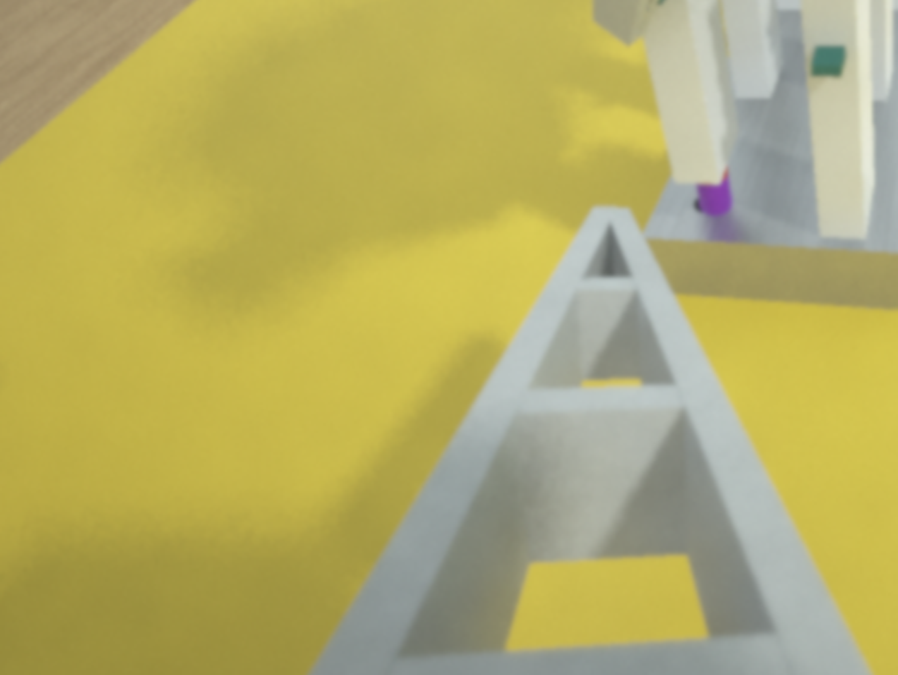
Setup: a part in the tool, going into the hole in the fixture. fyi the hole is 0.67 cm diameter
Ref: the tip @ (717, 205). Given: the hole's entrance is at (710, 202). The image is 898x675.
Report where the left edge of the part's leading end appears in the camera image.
(700, 209)

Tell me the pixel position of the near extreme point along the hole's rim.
(712, 213)

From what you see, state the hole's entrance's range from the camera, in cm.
15.7 cm

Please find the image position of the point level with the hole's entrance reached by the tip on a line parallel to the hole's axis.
(717, 206)

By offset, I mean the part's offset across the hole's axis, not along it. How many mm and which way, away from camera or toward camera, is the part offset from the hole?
1.6 mm toward the camera.

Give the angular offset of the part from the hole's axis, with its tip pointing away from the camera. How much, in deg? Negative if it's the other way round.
0
